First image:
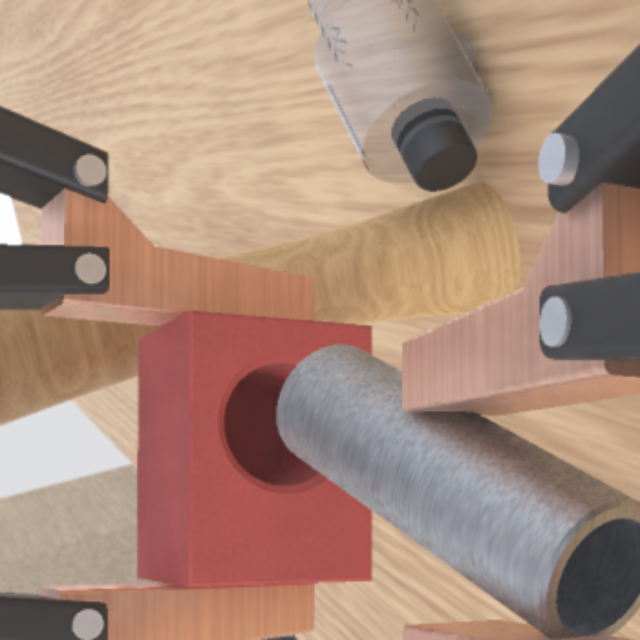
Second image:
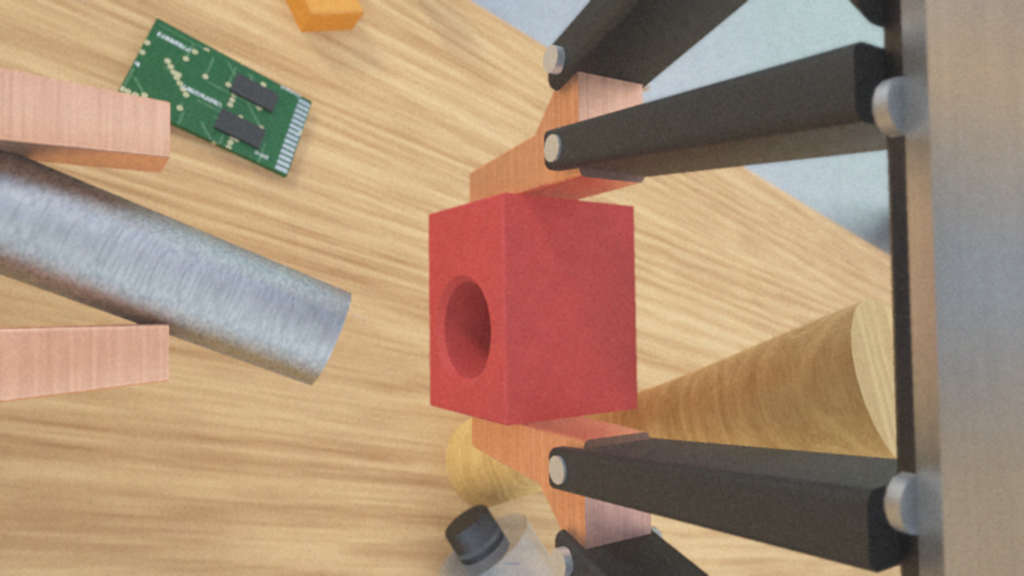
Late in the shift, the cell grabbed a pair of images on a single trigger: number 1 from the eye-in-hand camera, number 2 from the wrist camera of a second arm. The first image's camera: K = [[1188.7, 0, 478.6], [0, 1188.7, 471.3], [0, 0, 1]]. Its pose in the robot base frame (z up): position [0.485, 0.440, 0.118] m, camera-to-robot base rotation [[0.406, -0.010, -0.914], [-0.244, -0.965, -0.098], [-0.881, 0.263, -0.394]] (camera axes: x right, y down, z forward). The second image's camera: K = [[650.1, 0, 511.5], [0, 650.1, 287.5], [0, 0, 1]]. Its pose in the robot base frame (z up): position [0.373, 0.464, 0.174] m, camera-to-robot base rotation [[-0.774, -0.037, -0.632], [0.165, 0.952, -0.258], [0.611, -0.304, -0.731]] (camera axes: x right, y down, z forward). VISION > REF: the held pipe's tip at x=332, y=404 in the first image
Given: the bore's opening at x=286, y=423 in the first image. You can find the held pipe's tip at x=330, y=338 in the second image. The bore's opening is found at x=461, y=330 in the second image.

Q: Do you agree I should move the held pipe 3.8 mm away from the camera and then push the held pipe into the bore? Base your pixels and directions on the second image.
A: Not yet. Swing the held pipe's tail end 23.7° down in the image and 10.1° towards the camera, pivoting on its leading end. Then make that move, and guide it straight in.

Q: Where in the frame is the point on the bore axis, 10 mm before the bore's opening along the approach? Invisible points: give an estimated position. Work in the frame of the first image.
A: x=309, y=419

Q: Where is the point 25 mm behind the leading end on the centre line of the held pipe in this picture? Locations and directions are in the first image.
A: x=435, y=469

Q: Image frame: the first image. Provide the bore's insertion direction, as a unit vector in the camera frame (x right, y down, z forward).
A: [-0.49, 0.04, 0.87]

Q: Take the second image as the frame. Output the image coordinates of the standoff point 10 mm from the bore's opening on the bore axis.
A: x=417, y=331

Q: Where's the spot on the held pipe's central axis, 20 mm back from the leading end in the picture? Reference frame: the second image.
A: x=215, y=293

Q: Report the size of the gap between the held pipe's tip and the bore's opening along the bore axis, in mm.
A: 28.5

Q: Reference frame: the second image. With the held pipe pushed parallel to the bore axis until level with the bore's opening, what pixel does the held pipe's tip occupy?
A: x=471, y=333

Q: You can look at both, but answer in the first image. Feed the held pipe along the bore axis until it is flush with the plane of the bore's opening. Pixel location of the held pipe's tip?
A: x=263, y=419
